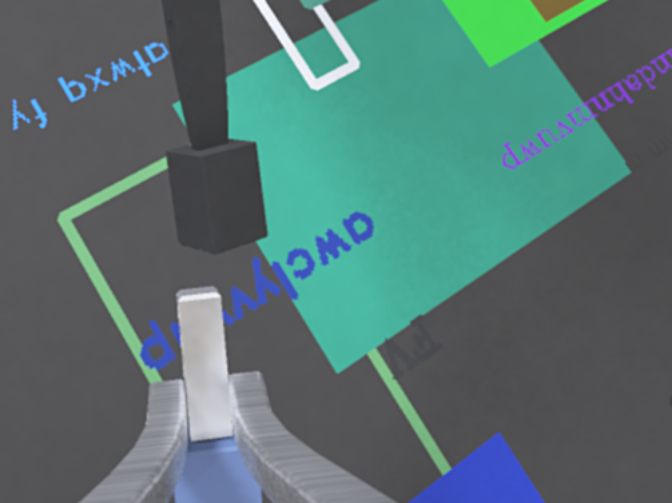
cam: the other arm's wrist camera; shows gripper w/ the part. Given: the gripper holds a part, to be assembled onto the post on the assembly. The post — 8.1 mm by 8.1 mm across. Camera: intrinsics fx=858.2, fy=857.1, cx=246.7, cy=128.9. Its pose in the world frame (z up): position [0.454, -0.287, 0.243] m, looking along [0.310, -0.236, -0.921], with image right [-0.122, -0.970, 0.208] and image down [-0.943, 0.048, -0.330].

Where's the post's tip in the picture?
(197, 291)
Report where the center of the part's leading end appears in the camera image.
(223, 240)
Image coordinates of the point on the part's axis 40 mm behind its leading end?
(197, 47)
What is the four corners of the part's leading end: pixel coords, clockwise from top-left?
(176, 243), (231, 226), (270, 236), (214, 255)
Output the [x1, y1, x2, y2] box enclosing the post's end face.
[180, 286, 215, 296]
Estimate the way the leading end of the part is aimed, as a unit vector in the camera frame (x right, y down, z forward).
[0.12, 0.98, 0.16]
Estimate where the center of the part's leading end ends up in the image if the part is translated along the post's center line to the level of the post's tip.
(226, 280)
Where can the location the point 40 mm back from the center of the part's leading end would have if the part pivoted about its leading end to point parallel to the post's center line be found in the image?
(205, 46)
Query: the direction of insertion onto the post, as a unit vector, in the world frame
[-0.95, -0.04, -0.32]
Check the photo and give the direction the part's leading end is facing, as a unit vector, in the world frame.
[-0.89, -0.11, -0.45]
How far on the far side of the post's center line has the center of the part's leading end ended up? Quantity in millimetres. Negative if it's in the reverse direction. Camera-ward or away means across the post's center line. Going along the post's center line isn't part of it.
+9
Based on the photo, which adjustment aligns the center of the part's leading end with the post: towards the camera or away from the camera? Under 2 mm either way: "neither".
towards
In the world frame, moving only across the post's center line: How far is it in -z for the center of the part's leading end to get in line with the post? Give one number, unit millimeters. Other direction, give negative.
-7
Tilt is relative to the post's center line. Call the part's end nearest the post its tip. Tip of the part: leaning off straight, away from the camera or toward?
Away
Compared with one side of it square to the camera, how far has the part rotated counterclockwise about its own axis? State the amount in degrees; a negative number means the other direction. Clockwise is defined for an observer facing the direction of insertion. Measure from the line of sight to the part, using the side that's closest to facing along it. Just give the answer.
+33
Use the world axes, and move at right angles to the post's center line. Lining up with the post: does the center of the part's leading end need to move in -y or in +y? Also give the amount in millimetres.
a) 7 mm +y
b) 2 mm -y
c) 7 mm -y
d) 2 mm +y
a
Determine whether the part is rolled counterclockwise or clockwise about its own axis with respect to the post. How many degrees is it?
counterclockwise, 28°
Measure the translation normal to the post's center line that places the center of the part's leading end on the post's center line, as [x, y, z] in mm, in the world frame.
[-2.7, 7.4, 7.0]
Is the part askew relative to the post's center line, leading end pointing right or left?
right
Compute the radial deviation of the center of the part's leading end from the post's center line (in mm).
11 mm
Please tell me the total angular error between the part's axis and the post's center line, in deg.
9°
